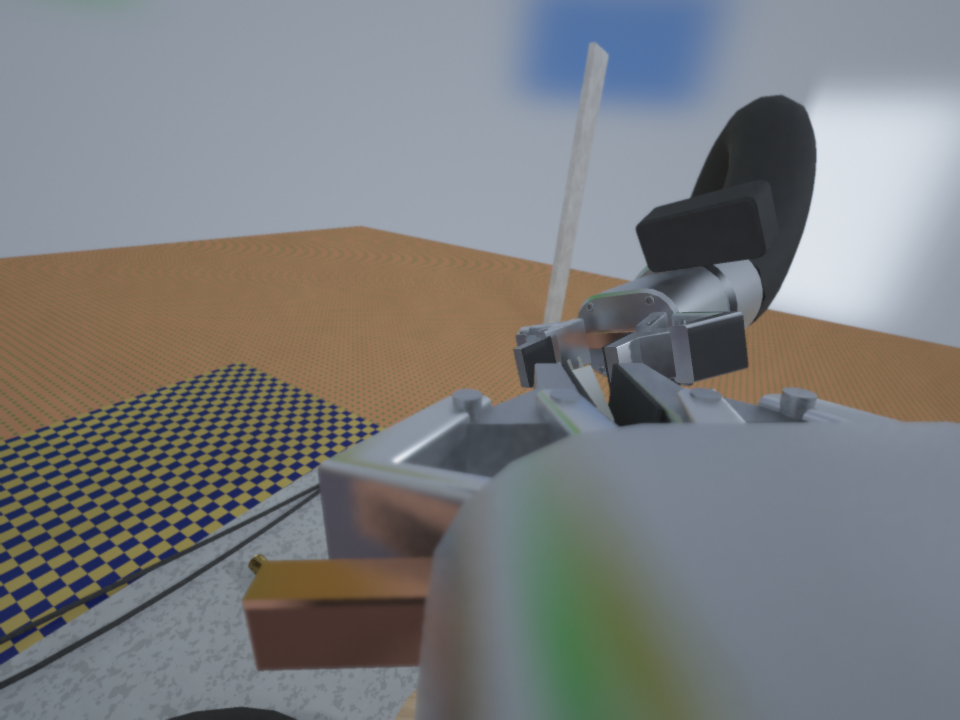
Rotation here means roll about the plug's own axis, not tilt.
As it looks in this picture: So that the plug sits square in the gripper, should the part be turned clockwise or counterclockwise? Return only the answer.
Clockwise
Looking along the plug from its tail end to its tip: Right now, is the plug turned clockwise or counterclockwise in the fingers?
Counterclockwise
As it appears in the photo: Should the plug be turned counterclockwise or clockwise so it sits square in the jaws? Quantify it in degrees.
20° clockwise
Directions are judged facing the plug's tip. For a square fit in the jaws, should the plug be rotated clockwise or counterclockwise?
Counterclockwise
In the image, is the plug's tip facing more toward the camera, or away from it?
Away
